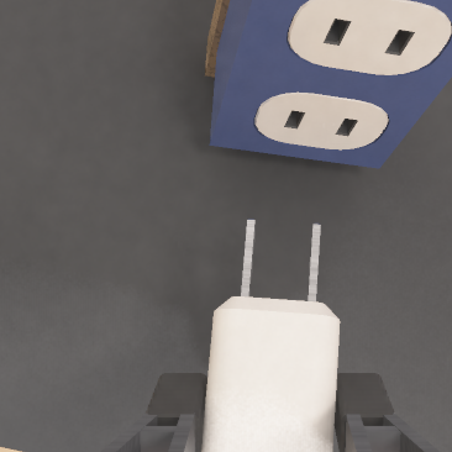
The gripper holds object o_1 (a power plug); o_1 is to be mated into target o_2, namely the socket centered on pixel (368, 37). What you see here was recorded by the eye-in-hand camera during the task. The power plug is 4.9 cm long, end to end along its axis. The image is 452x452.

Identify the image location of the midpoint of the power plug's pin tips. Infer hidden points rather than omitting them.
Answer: [283, 225]

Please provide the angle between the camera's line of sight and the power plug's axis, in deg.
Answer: 73°

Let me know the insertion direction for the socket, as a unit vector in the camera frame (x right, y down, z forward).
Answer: [0.05, -0.95, 0.30]

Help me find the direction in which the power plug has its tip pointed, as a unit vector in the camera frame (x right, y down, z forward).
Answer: [0.07, -0.97, 0.23]

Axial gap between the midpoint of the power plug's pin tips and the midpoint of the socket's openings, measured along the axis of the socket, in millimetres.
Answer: 34.8 mm

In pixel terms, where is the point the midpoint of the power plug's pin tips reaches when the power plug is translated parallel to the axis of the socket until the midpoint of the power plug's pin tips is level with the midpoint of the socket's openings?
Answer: [290, 70]

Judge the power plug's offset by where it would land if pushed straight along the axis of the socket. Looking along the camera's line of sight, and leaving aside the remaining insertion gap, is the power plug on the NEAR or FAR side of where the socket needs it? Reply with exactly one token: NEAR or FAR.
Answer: FAR

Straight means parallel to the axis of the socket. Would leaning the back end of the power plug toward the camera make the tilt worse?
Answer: No

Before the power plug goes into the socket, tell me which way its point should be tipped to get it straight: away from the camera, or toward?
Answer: Away

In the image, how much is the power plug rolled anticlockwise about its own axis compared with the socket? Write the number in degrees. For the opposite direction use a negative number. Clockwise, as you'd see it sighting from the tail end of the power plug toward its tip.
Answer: 12

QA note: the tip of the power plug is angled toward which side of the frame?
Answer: Right

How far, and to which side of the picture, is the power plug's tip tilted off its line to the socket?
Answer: 2° to the right
